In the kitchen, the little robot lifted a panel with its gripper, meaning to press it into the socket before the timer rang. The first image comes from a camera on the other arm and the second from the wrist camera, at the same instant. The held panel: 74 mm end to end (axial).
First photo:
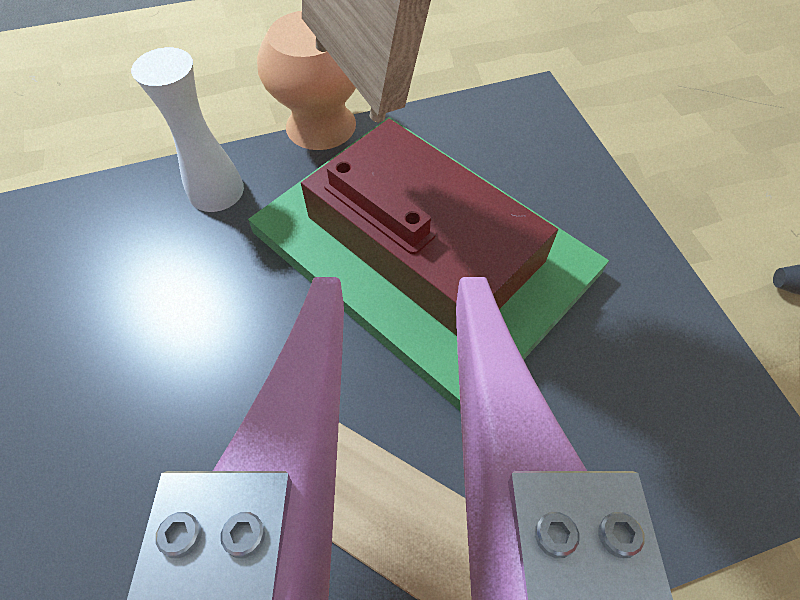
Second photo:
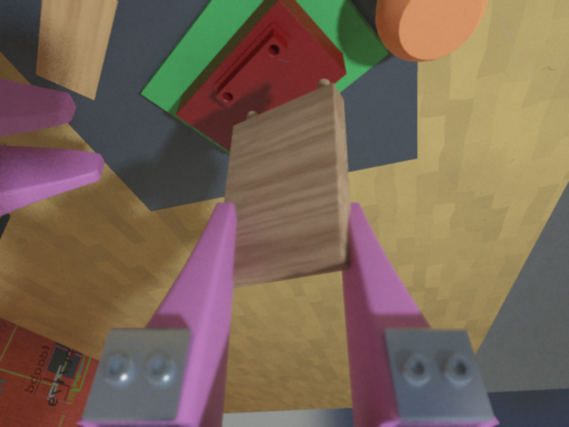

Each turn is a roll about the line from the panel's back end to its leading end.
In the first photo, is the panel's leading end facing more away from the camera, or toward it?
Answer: away
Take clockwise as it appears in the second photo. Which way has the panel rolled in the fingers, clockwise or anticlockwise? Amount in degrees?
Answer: anticlockwise, 31°
